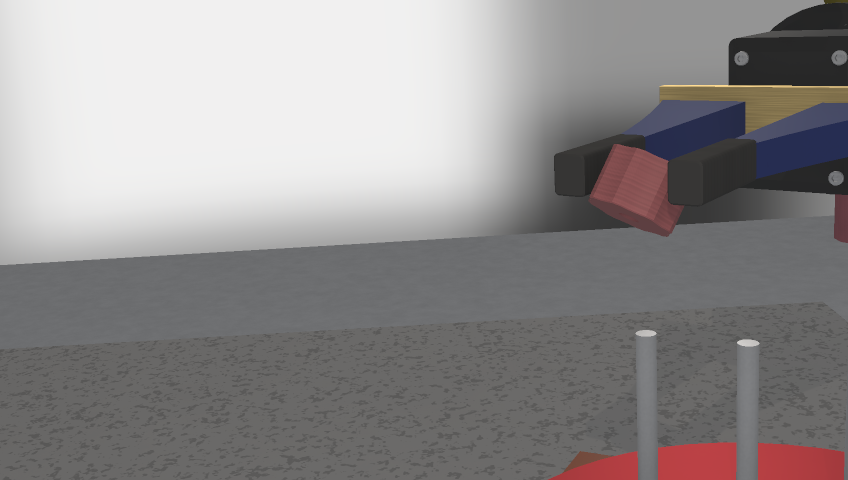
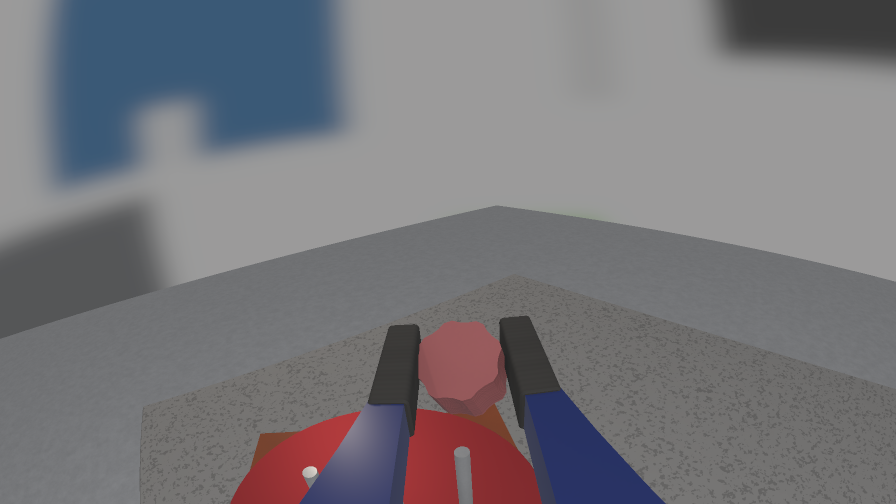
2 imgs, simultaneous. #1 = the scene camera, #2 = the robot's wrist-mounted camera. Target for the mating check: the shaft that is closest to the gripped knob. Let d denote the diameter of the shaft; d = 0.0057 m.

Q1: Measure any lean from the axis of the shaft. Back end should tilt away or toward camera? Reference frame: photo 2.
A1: away

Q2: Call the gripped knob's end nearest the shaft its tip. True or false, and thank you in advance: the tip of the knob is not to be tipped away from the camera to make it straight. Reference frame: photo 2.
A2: True

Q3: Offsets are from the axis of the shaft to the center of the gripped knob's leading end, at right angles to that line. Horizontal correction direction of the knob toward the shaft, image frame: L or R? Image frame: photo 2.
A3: L

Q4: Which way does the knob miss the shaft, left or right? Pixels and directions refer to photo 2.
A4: right

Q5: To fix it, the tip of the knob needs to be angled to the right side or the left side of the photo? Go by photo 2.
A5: It needs to be angled to the left side.
